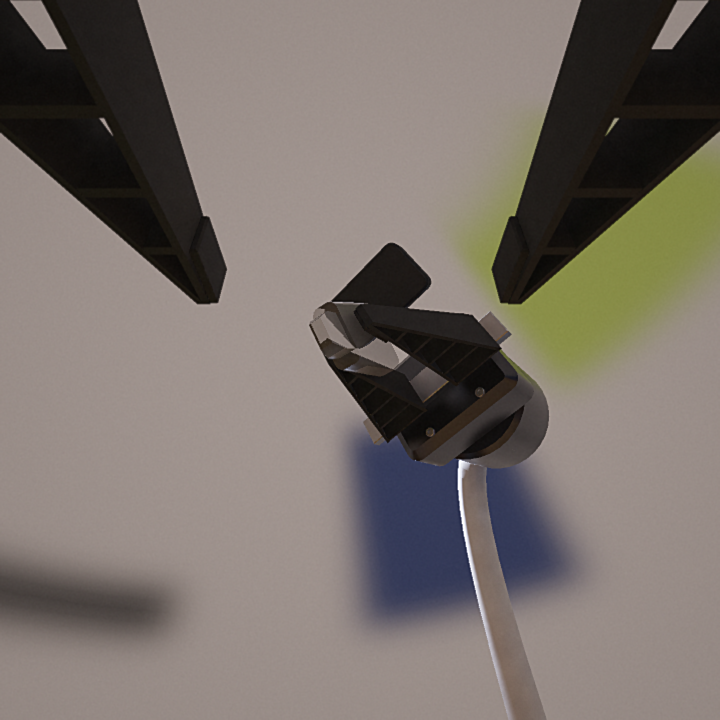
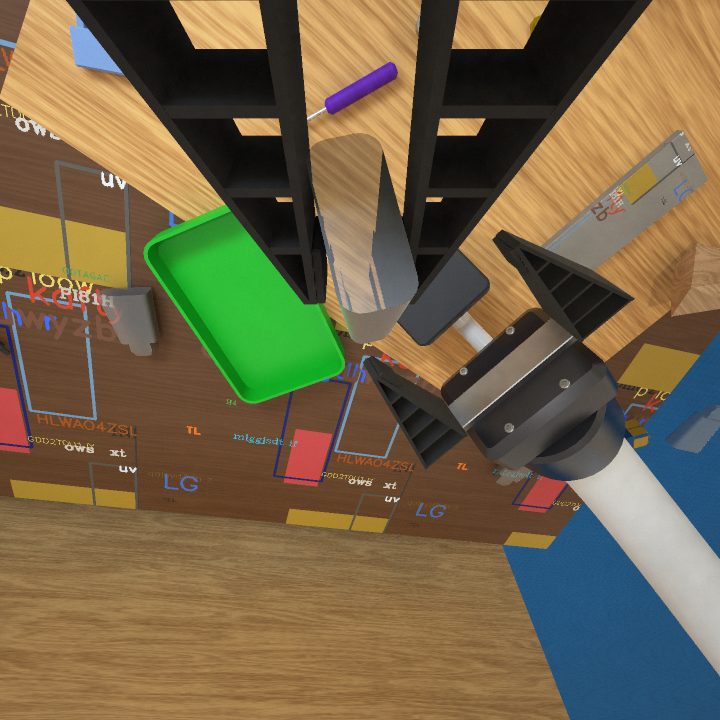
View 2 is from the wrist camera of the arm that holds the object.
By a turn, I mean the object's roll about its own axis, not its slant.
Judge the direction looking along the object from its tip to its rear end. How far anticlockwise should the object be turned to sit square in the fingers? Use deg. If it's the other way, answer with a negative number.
12.9

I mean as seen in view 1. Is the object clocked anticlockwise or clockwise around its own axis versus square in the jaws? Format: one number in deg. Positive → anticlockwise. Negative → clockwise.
-12.9

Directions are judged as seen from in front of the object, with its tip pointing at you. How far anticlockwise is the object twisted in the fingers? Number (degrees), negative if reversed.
-12.9

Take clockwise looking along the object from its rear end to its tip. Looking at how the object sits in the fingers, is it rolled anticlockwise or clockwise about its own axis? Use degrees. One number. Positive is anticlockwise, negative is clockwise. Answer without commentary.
12.9

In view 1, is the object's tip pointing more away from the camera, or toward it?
Toward
